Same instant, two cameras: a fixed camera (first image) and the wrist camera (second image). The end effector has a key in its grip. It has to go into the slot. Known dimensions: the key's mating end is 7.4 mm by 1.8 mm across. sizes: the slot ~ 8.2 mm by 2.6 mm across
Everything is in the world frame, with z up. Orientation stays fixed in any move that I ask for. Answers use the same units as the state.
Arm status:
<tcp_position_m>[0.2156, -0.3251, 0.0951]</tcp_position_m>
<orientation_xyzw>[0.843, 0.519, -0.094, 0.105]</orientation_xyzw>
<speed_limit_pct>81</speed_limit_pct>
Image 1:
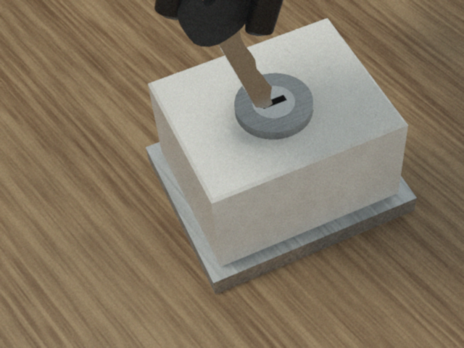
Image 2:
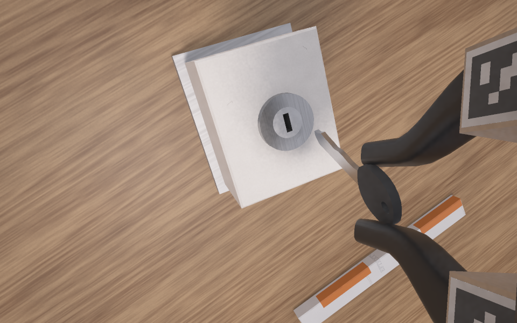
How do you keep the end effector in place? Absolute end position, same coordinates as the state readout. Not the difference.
[0.2156, -0.3251, 0.0951]
